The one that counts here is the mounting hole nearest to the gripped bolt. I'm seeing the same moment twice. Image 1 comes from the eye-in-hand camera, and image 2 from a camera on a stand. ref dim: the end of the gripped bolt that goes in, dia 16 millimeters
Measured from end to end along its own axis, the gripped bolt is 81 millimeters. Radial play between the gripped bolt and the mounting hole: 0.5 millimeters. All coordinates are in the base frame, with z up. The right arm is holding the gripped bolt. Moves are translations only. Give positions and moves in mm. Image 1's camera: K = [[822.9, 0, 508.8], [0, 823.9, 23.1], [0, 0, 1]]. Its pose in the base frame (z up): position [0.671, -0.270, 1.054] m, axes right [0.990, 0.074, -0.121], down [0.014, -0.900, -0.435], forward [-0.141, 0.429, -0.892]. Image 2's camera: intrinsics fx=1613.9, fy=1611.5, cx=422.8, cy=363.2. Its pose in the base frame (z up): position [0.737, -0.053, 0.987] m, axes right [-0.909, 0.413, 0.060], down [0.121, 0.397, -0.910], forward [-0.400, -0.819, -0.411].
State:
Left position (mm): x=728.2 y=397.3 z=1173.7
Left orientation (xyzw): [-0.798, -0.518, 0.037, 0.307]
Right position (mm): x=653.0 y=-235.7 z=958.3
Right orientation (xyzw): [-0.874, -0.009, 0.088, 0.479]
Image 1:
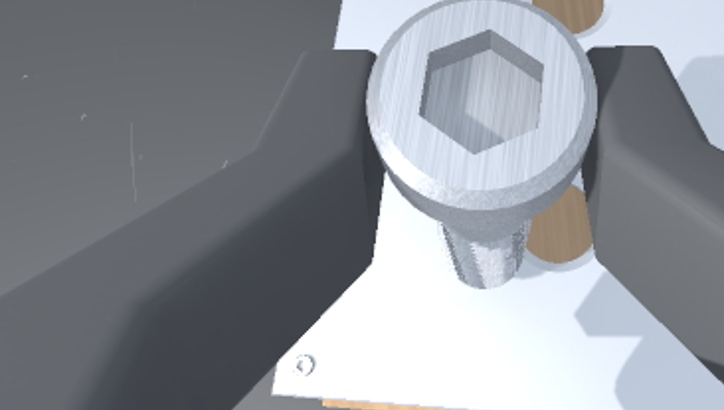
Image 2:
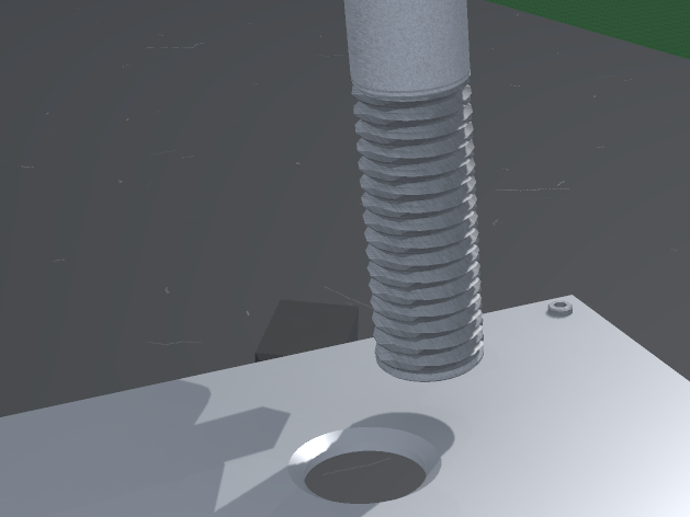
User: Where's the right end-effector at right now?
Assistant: x=653.0 y=-235.7 z=958.3

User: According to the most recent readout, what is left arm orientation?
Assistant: [-0.798, -0.518, 0.037, 0.307]
